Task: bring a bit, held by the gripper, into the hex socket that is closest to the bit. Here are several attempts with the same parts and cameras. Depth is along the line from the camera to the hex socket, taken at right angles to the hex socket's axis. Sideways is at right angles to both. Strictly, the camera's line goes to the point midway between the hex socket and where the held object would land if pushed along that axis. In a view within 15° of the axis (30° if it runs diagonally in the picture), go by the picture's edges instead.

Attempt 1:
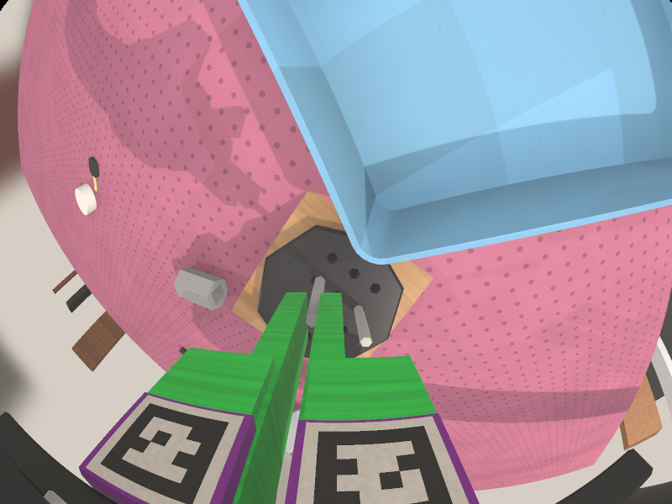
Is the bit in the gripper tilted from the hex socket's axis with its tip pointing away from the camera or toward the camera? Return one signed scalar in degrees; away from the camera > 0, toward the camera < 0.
-2

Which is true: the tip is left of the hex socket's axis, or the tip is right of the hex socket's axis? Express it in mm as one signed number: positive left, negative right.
-1.7

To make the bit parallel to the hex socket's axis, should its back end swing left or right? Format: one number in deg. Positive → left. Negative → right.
+1

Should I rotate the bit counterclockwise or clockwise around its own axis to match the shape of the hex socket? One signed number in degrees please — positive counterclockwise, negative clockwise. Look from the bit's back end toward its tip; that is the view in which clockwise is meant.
-21

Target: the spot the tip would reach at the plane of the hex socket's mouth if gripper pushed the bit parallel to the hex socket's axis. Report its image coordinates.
x=321, y=275

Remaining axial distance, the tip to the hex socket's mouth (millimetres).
10.9 mm

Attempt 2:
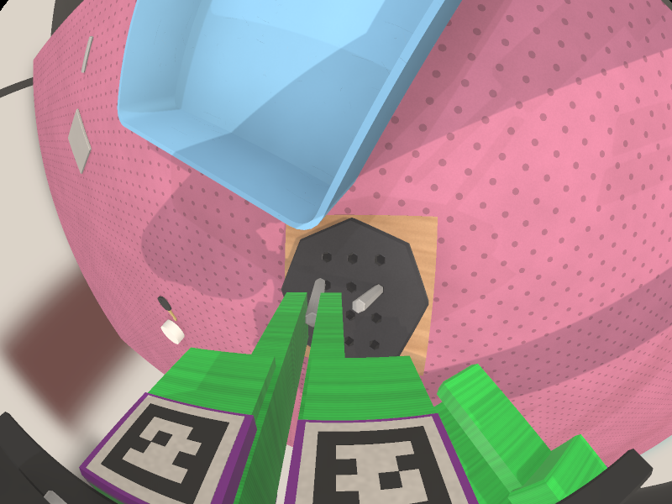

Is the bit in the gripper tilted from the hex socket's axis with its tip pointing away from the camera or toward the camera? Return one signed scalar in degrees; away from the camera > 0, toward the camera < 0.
+16

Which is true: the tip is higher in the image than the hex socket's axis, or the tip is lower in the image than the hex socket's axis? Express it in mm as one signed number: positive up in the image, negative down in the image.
+1.7

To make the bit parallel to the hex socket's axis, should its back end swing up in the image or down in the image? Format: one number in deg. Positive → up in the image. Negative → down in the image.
+14

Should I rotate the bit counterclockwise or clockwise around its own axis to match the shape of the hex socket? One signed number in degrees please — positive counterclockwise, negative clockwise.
0

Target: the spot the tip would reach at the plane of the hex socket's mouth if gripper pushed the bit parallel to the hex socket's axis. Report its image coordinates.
x=330, y=279

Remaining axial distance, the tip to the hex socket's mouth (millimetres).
12.2 mm
